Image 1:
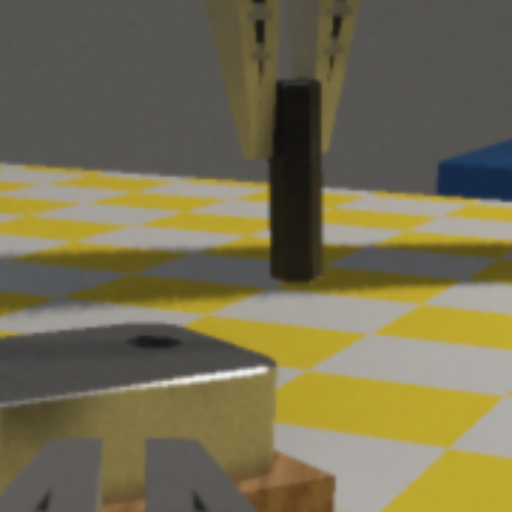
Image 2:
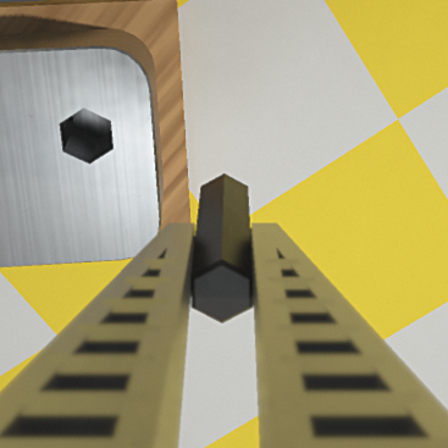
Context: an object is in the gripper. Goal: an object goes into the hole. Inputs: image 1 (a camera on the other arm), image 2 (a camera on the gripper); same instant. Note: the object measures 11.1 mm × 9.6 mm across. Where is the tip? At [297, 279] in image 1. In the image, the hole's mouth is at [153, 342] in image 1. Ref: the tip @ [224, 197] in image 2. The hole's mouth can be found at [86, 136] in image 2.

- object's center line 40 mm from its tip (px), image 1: [293, 86]
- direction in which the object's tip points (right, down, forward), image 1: [0.04, 0.97, 0.23]
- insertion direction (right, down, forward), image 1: [-0.02, 0.98, 0.22]
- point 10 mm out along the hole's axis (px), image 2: [80, 150]
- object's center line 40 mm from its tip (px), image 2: [222, 290]
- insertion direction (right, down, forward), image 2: [-0.06, -0.34, 0.94]
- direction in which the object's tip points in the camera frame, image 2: [0.00, -0.33, 0.94]
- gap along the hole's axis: 12.8 mm
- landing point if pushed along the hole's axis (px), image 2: [221, 176]
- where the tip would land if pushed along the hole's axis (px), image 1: [294, 338]
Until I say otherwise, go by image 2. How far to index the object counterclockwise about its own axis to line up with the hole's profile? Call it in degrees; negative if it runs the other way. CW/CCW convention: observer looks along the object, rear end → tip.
2
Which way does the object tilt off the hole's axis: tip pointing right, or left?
right
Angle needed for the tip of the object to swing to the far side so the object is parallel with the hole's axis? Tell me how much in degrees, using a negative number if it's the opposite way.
0
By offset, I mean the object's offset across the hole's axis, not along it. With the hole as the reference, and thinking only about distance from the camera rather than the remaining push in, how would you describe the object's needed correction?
Closer to the camera
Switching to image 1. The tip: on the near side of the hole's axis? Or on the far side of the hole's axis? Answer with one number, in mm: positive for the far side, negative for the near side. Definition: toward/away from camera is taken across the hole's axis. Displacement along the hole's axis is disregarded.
7.5
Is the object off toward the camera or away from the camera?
away from the camera
